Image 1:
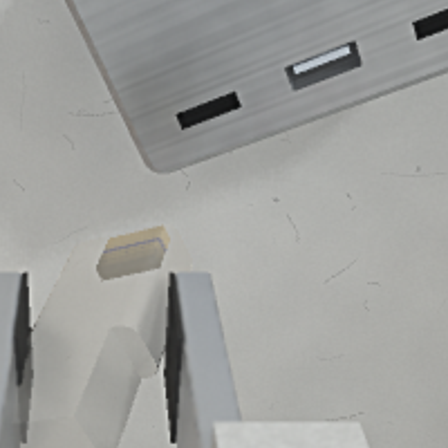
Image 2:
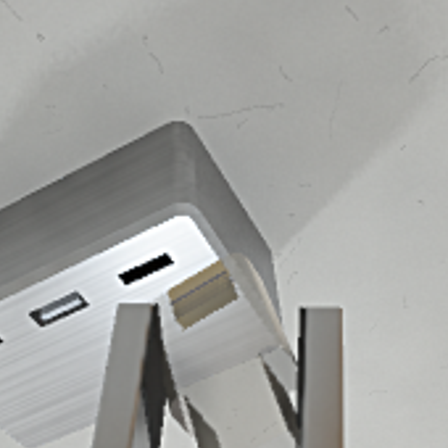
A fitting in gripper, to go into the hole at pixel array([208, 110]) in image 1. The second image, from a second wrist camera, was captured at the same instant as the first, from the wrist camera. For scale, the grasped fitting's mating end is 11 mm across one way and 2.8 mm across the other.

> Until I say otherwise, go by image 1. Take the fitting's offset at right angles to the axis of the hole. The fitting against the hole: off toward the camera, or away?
away

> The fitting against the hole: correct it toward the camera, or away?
toward the camera

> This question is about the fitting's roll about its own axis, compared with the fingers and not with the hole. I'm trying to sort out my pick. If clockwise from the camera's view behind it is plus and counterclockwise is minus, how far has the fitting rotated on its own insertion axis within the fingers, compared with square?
-27°

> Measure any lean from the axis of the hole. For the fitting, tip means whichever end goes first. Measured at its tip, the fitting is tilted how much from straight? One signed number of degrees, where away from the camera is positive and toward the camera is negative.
-5°

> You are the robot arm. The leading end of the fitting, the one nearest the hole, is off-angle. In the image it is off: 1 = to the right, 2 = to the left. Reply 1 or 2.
1

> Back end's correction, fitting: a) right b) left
a

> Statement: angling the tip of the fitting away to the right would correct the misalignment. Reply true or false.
false

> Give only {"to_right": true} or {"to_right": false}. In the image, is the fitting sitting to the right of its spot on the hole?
{"to_right": false}

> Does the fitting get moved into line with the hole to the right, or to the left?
right

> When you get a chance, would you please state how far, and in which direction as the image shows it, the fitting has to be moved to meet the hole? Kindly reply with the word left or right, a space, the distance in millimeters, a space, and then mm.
right 9.3 mm
